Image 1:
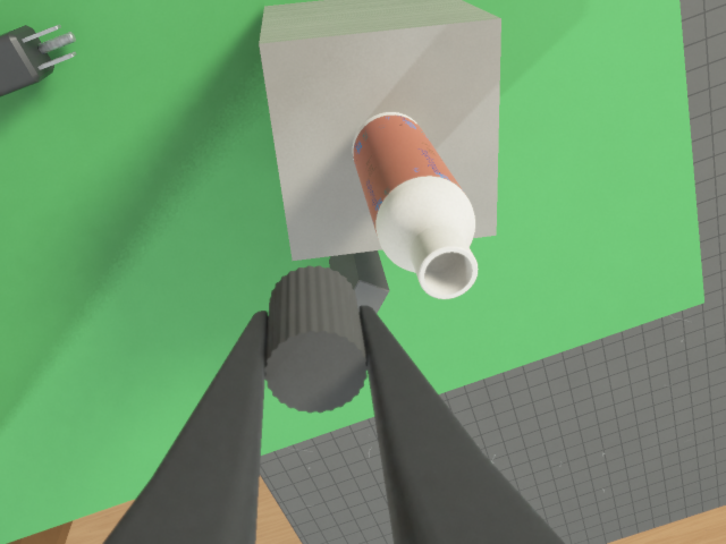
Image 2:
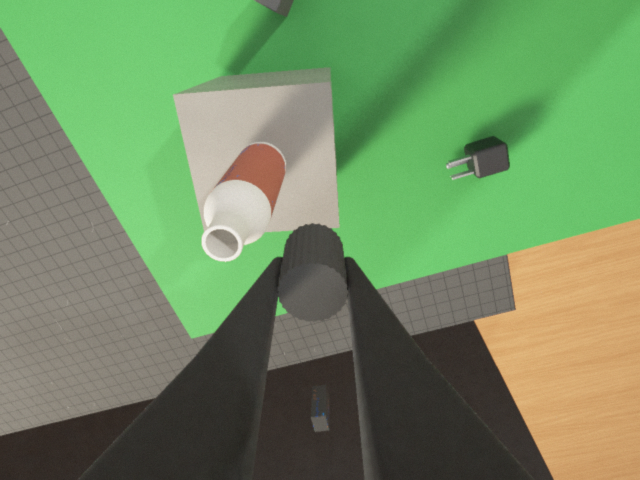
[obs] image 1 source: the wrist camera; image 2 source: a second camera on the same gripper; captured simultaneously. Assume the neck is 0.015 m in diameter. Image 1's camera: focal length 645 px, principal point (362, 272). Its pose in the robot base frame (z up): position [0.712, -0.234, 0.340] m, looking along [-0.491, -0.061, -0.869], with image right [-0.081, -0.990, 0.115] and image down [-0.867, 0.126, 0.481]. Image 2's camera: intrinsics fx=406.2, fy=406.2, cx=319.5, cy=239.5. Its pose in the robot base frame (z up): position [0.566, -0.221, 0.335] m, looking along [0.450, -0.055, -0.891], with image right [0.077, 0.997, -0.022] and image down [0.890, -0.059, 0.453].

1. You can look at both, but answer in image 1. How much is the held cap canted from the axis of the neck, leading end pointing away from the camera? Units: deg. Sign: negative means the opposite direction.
0
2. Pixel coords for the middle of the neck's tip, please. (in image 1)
(448, 273)
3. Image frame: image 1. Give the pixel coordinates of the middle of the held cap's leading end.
(313, 303)
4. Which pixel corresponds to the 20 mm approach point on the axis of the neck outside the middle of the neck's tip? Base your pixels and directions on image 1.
(469, 317)
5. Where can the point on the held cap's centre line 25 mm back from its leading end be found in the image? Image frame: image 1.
(316, 369)
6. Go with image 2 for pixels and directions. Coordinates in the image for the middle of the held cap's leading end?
(313, 249)
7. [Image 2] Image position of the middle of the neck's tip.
(221, 243)
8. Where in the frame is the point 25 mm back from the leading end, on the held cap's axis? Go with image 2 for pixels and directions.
(312, 290)
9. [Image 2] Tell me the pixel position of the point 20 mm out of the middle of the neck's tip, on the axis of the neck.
(207, 272)
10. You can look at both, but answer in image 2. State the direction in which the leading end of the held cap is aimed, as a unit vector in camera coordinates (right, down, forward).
[0.00, -0.45, 0.89]
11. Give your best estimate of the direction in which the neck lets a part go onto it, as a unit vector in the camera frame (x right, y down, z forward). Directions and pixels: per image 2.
[0.02, -0.45, 0.89]
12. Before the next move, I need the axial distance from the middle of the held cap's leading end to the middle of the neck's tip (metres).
0.0072 m
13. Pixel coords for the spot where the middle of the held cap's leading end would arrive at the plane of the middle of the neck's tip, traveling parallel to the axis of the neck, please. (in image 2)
(314, 240)
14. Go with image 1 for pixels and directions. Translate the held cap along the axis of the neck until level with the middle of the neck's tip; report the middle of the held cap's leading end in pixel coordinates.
(311, 288)
